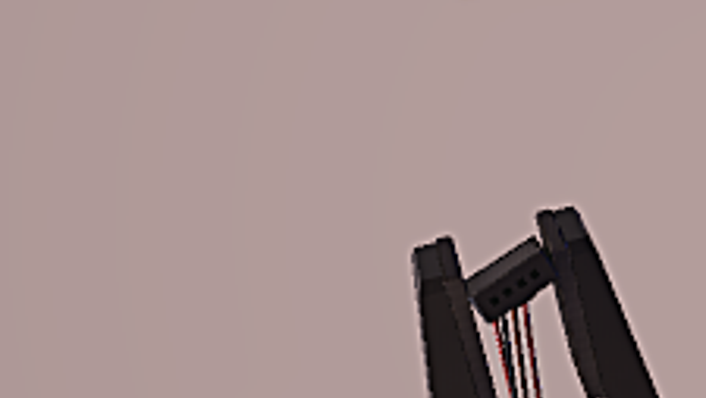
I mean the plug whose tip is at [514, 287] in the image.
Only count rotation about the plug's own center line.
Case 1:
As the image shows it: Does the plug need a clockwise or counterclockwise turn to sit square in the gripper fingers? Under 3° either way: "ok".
clockwise
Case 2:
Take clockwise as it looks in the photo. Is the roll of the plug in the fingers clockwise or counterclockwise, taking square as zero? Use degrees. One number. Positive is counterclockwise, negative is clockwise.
18
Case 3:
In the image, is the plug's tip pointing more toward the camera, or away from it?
toward
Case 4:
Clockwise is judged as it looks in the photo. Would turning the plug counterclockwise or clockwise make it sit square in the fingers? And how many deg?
18° clockwise
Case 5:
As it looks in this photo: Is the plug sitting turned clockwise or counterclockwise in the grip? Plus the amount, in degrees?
18° counterclockwise
